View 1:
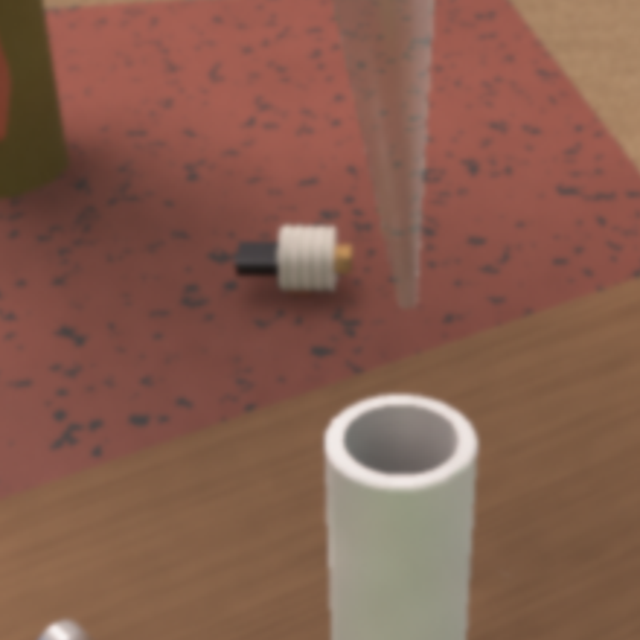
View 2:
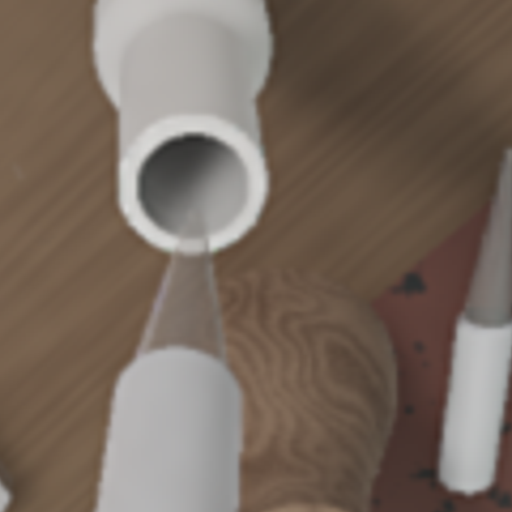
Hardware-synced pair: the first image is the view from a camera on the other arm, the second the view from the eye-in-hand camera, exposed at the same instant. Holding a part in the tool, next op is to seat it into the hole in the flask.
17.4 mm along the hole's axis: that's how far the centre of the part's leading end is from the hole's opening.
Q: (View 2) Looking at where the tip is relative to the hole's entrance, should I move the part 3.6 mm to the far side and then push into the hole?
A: No. Swing the part's tail end 4° right, pivoting on its tip. Then make that move, and push it straight in.
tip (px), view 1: [407, 303]
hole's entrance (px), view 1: [400, 438]
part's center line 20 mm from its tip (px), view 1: [395, 146]
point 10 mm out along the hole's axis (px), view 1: [401, 372]
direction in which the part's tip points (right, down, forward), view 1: [0.10, 0.79, 0.61]
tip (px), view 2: [195, 218]
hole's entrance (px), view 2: [192, 187]
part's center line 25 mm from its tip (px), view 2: [185, 327]
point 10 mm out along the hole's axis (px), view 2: [195, 220]
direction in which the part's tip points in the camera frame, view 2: [0.06, -0.59, 0.80]
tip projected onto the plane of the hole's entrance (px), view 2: [191, 159]
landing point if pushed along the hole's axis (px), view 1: [406, 421]
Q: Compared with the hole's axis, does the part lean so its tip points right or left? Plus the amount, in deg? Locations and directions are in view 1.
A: 5° right
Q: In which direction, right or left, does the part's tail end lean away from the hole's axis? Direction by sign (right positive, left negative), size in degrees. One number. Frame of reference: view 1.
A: -5
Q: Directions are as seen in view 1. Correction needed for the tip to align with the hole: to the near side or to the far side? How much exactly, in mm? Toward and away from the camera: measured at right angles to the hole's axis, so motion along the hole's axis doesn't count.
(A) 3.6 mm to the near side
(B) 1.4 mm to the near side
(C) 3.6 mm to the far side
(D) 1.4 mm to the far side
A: A
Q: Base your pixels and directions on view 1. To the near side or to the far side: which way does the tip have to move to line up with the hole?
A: near side
